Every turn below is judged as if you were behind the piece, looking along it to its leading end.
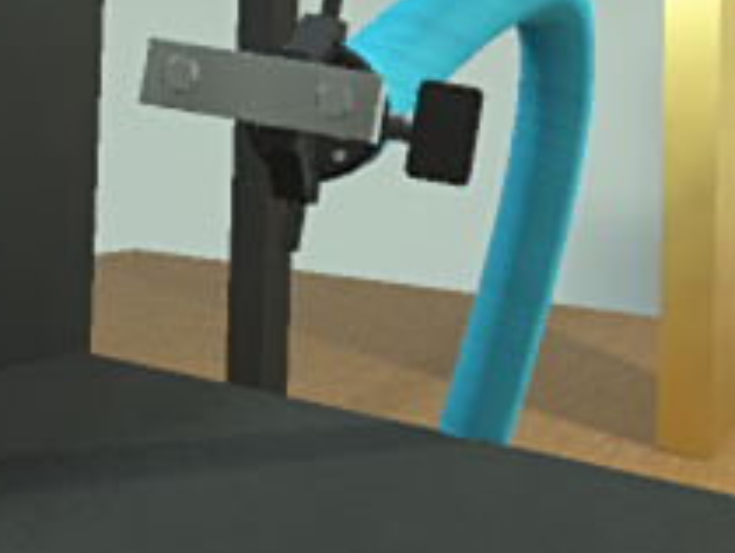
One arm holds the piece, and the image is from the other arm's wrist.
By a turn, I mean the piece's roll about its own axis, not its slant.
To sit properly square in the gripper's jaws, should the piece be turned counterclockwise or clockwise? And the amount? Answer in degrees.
0°
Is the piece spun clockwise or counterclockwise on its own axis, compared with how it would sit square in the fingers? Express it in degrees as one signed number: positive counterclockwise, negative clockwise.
0
